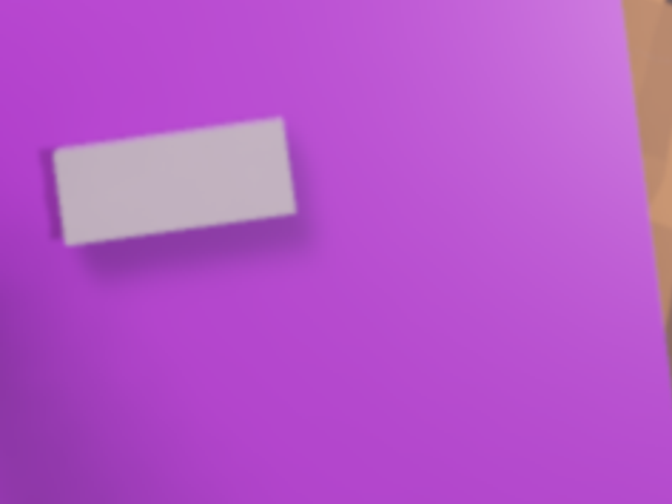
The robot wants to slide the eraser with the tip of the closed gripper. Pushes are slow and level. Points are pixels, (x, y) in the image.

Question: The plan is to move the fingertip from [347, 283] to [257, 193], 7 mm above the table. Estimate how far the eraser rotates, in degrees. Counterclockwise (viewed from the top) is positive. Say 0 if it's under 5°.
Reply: 15
